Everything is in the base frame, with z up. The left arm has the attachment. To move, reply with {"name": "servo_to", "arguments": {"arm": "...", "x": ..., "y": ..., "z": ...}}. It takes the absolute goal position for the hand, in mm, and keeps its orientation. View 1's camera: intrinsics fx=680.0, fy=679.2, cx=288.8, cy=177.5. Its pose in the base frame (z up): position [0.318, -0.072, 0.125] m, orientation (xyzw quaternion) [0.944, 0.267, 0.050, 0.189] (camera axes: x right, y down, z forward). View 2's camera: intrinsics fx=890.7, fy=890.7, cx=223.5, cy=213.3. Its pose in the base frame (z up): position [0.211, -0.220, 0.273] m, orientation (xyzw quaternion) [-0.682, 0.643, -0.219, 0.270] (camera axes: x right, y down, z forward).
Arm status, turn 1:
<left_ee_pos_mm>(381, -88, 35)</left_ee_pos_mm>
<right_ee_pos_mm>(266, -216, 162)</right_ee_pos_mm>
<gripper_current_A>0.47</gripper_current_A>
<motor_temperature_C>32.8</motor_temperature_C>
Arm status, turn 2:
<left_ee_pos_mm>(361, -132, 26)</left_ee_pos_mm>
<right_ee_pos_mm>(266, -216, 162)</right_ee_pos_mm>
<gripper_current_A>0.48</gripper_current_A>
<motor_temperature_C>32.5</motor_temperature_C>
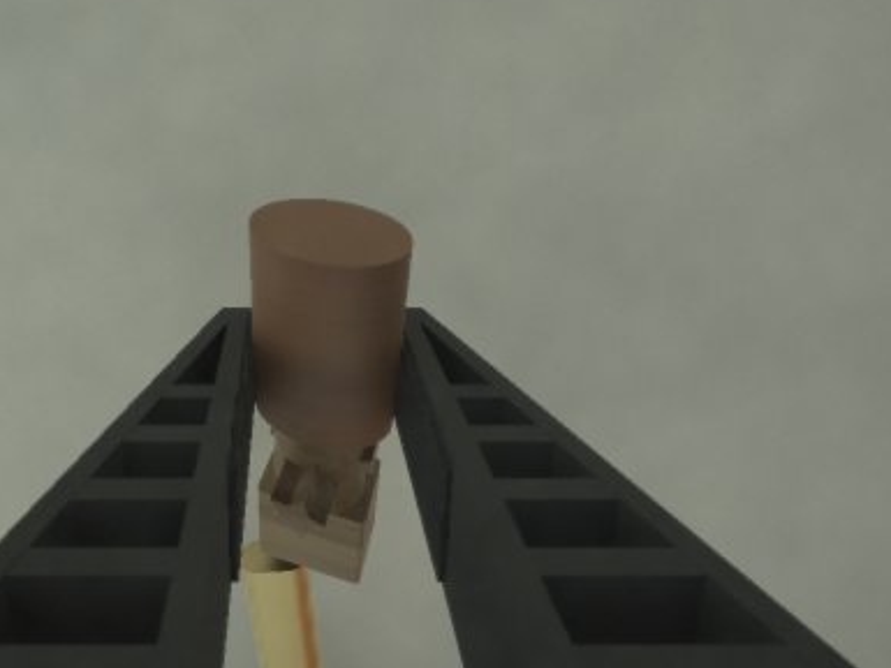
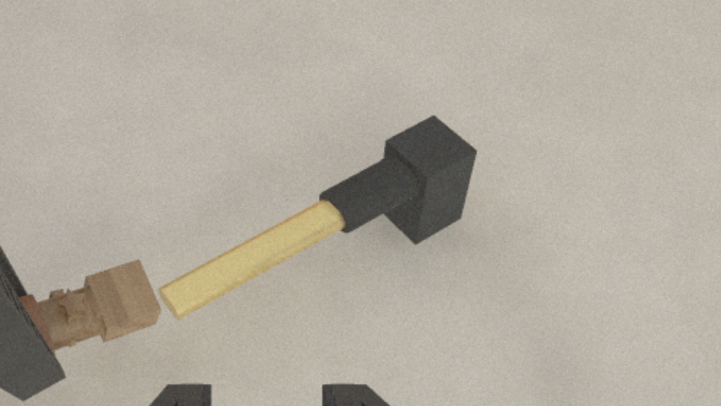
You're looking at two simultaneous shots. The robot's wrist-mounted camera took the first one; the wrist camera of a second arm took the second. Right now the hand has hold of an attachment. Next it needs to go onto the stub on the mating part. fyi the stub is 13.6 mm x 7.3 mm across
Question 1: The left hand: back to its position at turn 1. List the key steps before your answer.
Now at (361, -132, 26)
Move by (20, 44, 9)
x: 361 + 20 = 381
y: -132 + 44 = -88
z: 26 + 9 = 35
=> {"name": "servo_to", "arguments": {"arm": "left", "x": 381, "y": -88, "z": 35}}
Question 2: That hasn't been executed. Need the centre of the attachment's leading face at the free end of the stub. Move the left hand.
{"name": "servo_to", "arguments": {"arm": "left", "x": 355, "y": -140, "z": 27}}
